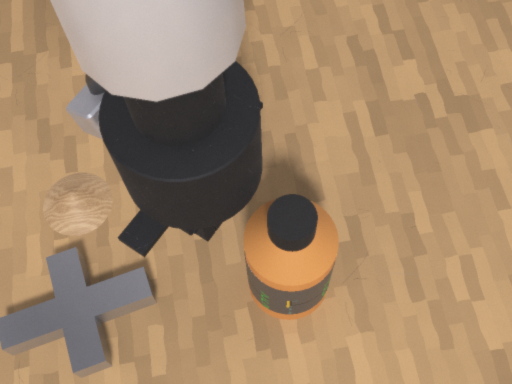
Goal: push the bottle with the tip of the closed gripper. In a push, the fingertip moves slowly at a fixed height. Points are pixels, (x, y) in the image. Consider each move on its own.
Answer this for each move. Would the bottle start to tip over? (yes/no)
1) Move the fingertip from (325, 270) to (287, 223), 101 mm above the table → yes
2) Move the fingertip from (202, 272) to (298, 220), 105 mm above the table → yes
